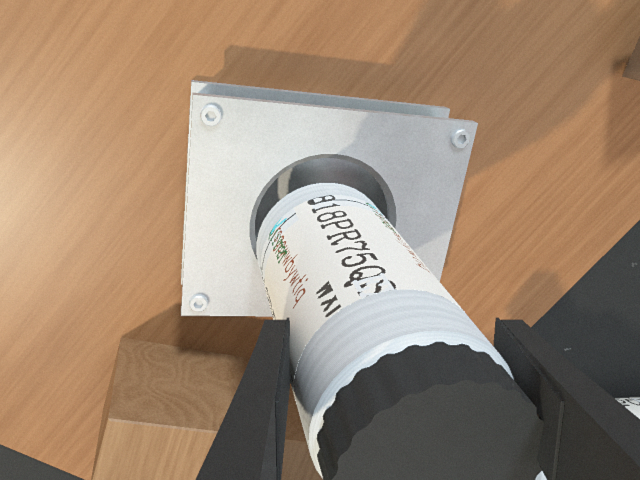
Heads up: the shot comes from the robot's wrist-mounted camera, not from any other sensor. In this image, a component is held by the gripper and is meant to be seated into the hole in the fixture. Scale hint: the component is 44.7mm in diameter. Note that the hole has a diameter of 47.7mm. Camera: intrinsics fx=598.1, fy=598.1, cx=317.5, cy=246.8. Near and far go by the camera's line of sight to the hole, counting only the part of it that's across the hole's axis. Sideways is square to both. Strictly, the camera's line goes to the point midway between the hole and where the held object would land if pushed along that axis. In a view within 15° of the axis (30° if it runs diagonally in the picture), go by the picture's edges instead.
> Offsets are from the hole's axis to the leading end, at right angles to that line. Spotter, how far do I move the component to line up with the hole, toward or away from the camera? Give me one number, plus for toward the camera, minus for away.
+3.3 mm
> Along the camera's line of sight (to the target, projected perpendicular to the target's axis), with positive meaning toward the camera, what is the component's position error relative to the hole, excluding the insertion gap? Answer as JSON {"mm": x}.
{"mm": -3.3}
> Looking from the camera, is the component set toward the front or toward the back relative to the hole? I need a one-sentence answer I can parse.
It is set toward the back.
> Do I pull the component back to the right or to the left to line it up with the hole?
right
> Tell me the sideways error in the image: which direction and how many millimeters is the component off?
Left, 3.8 mm
